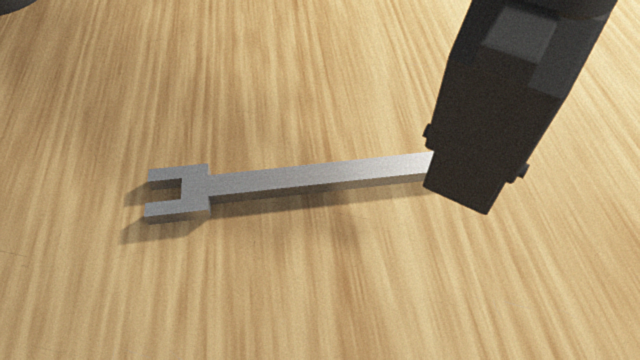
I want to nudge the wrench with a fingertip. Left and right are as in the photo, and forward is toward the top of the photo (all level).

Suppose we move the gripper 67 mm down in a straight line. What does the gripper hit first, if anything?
Nothing
